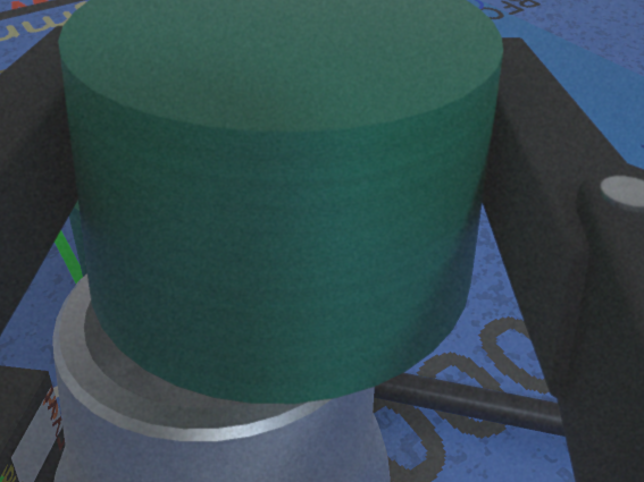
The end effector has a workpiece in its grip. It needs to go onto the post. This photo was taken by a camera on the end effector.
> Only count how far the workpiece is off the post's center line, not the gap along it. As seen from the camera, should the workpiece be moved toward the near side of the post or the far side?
far

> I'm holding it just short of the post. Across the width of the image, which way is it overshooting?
To the right.

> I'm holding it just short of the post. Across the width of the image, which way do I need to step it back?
To the left.

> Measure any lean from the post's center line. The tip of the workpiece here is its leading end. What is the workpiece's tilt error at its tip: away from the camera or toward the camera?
The tip is off by 3.0° away from the camera.

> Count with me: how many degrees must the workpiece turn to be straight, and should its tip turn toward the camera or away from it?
3.0 degrees, toward the camera.

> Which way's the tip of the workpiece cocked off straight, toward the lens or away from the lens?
Away
